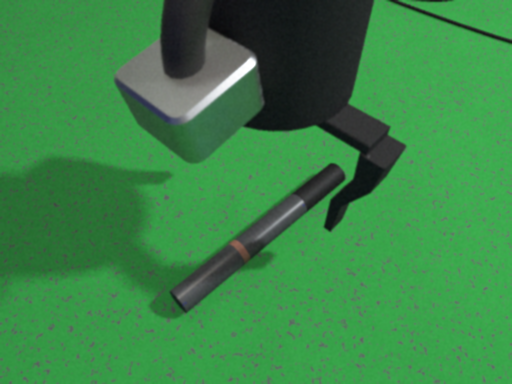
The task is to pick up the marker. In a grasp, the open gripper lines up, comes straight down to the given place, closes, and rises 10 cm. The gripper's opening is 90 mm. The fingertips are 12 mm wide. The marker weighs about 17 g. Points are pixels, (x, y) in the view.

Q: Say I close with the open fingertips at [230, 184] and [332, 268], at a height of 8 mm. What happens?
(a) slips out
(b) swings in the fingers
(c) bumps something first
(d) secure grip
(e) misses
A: d
